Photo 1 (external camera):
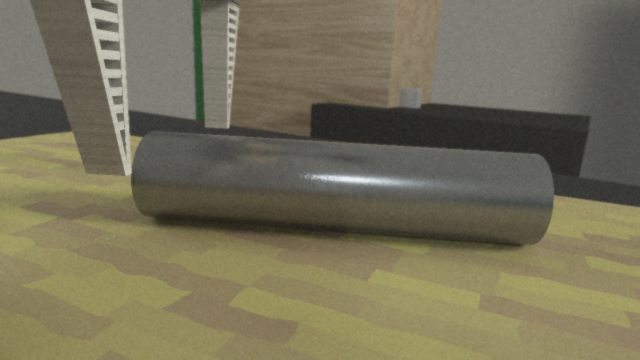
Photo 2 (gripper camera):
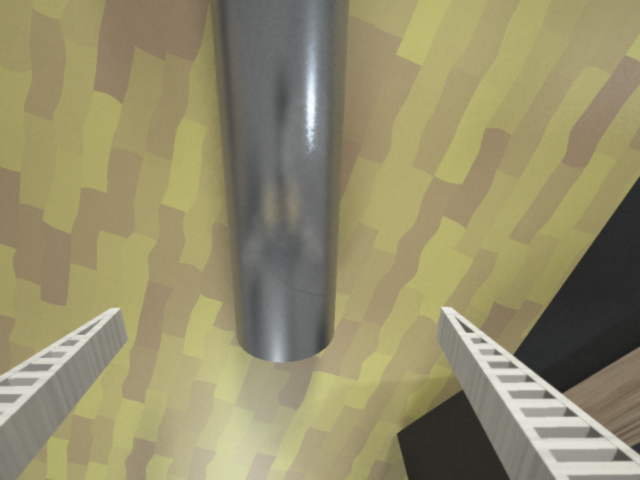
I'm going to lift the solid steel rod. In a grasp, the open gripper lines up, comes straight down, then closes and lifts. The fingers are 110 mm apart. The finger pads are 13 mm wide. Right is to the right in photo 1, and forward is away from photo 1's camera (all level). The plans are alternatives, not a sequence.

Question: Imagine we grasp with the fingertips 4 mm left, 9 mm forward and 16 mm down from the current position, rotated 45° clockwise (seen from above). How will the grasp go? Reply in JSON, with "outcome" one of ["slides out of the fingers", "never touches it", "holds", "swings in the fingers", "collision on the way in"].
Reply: {"outcome": "slides out of the fingers"}

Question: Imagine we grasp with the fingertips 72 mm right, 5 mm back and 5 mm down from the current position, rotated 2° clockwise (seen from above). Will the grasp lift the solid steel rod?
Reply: No
